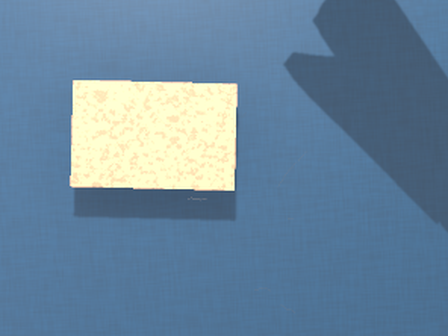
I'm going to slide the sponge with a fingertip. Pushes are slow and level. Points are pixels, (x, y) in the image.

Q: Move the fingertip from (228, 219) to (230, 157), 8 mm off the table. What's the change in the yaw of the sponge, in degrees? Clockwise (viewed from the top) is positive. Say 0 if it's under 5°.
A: -19
